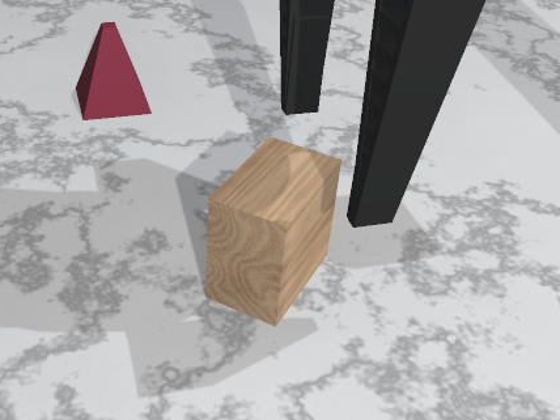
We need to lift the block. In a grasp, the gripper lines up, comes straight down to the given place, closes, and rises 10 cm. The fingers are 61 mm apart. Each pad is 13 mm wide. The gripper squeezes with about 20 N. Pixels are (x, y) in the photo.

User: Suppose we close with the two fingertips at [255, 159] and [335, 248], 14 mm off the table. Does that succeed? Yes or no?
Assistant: No
